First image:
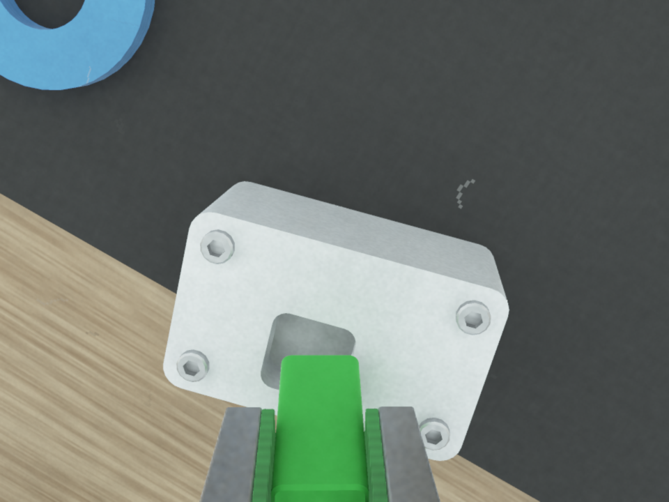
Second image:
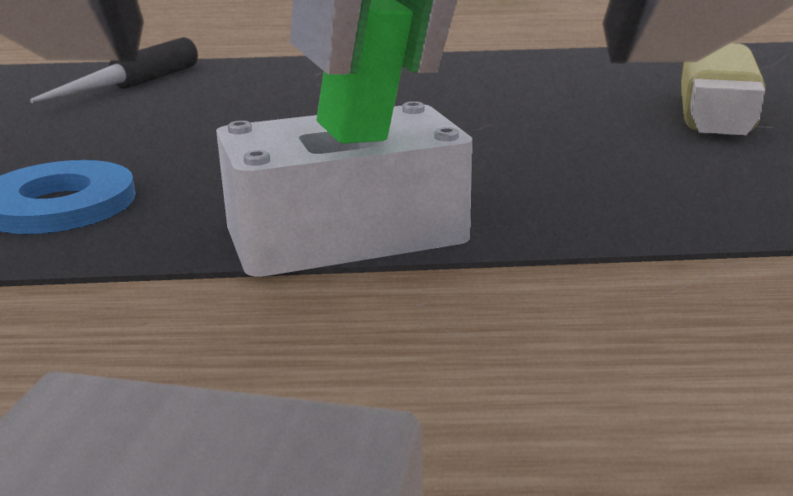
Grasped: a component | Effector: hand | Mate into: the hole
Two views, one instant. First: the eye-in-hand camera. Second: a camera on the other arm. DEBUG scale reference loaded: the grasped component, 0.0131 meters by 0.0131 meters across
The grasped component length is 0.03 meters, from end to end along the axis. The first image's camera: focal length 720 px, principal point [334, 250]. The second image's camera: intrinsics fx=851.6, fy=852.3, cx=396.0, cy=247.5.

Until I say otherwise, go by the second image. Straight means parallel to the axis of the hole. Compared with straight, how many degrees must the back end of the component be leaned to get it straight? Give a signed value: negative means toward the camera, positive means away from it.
+6°

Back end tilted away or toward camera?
toward

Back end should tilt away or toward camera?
away

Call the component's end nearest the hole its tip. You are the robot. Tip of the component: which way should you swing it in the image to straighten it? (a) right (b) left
a

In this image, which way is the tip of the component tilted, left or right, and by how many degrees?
Left, 12 degrees

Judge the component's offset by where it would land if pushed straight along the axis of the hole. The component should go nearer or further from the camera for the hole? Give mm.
Further, 1.7 mm.

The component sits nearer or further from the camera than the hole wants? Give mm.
Nearer, 1.7 mm.

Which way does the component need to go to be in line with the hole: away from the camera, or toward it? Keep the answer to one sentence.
It needs to go away from the camera.

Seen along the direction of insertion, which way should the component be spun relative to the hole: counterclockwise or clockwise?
It should be spun clockwise.

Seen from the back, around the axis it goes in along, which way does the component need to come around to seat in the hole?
Clockwise

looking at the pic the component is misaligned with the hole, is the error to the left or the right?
to the right
